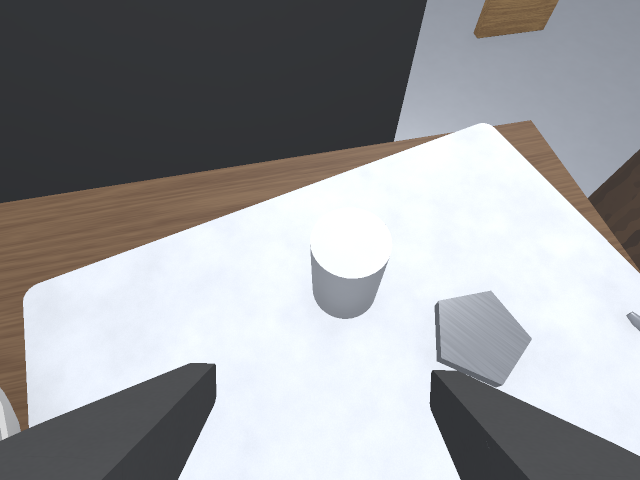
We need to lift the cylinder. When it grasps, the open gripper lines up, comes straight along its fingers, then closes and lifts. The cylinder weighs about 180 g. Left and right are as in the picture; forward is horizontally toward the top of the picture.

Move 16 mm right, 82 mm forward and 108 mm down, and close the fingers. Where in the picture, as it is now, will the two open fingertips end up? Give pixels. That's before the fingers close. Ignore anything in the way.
(301, 275) and (392, 277)

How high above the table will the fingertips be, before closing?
77 mm

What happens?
It slips out as the fingers close.

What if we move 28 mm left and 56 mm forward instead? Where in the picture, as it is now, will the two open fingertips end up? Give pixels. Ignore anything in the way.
(160, 213) and (326, 217)

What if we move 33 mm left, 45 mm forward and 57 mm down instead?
(191, 301) and (315, 304)

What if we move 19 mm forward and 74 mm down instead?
(260, 364) and (383, 368)
